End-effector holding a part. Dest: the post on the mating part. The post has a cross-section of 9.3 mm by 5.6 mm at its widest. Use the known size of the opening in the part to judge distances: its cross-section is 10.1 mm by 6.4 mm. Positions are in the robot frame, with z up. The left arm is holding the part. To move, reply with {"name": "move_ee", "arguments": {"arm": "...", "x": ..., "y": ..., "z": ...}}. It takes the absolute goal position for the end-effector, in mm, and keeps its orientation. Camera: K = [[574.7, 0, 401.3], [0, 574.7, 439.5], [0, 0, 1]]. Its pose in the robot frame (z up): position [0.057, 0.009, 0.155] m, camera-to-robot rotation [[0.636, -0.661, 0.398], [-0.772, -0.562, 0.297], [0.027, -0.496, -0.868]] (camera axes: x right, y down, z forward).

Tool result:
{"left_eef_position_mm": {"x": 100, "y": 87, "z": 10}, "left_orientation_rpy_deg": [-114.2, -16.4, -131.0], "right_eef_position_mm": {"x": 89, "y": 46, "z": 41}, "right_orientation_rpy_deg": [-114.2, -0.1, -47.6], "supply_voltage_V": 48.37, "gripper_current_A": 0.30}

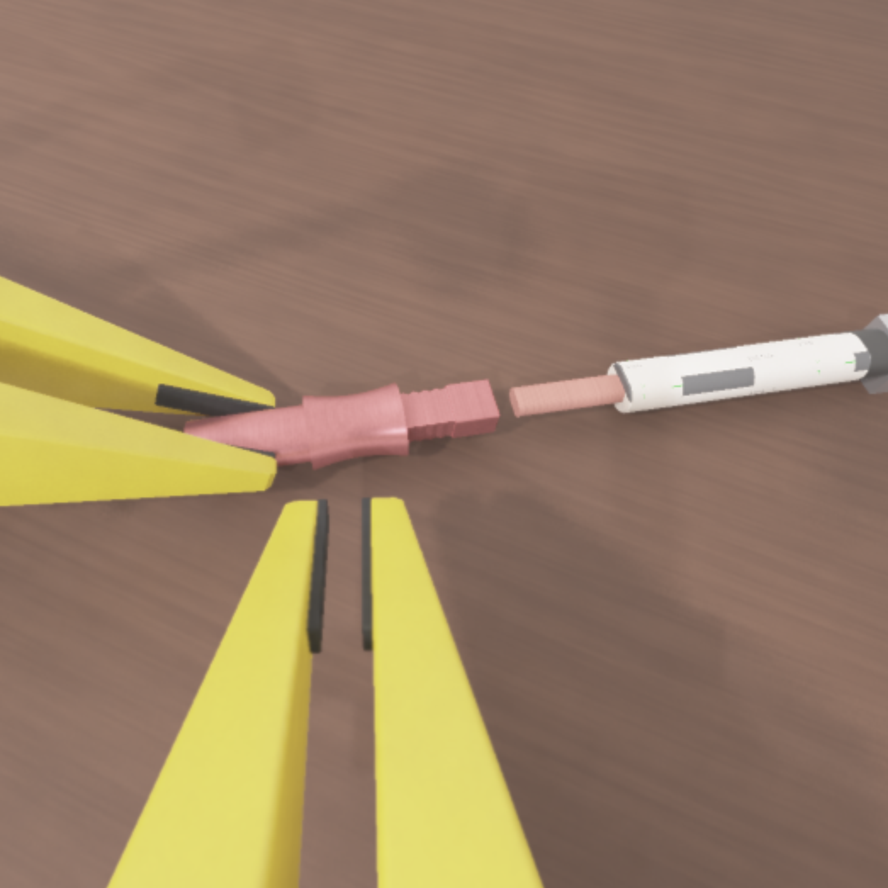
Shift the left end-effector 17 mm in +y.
{"name": "move_ee", "arguments": {"arm": "left", "x": 100, "y": 104, "z": 10}}
